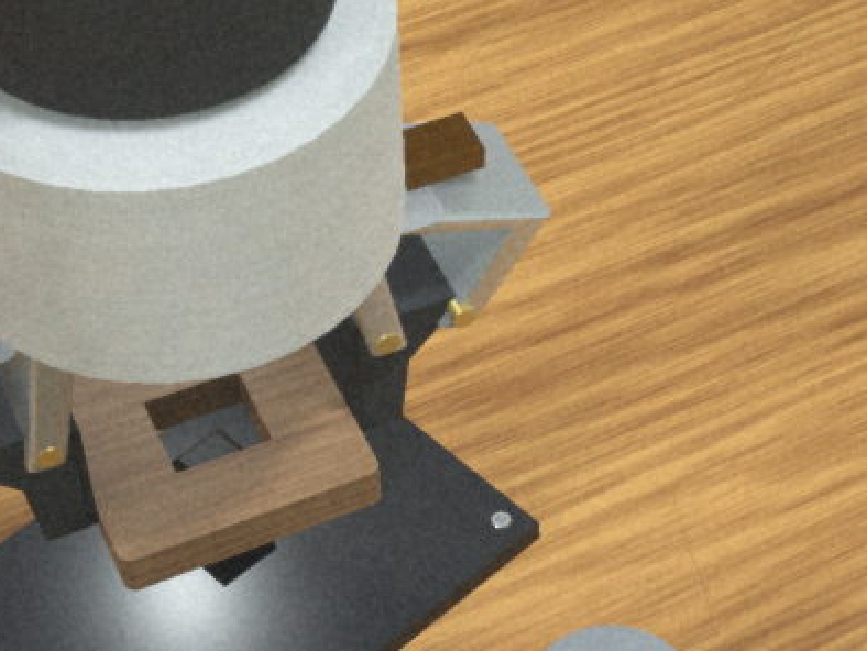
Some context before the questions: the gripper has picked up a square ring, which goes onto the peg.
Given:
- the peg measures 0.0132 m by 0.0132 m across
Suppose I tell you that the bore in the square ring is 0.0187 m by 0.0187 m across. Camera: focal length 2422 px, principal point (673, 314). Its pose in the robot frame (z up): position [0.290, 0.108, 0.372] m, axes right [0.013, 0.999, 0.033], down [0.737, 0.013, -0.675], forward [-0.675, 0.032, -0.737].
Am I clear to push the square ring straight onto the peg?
Not yet. Roll the square ring 19.8° counterclockwise, as seen from its upper end. Then push it straight on.
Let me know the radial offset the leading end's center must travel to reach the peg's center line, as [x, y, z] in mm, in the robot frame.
[0.2, 0.0, 0.0]
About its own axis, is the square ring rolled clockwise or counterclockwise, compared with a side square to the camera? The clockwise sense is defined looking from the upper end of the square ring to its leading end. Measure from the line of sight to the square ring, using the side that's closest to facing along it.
Counterclockwise
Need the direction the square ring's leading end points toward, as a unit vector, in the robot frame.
[0.00, 0.00, -1.00]
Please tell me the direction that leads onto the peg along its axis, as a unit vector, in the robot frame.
[0.00, 0.00, -1.00]
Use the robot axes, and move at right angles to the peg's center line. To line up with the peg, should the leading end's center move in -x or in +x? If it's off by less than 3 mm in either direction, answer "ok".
ok
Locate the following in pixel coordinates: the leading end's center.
(212, 452)
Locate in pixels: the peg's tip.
(213, 458)
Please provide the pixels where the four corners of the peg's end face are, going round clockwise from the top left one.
(178, 459), (216, 432), (248, 458), (210, 485)
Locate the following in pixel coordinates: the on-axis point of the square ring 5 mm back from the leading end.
(209, 435)
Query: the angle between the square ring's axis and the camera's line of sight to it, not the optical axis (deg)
40.0°
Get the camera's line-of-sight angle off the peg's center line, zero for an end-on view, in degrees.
39.8°
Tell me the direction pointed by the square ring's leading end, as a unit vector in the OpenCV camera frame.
[-0.03, 0.68, 0.74]
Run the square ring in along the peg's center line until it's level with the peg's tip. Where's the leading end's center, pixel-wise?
(213, 458)
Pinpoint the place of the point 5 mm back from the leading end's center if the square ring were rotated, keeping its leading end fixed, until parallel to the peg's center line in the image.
(209, 435)
